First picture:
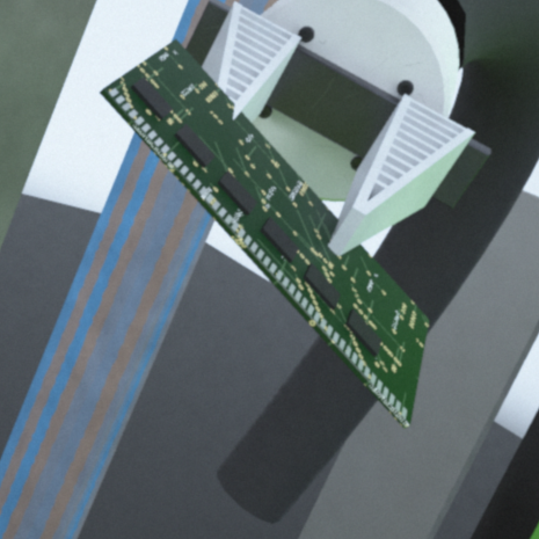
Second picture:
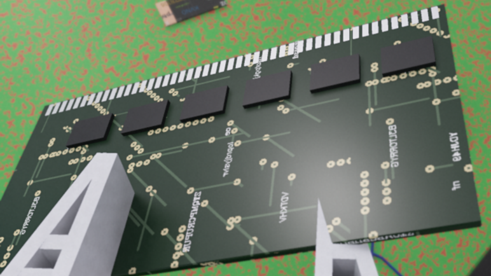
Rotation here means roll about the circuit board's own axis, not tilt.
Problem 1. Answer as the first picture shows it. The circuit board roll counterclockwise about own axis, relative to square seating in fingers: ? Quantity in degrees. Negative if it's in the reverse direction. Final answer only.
-20
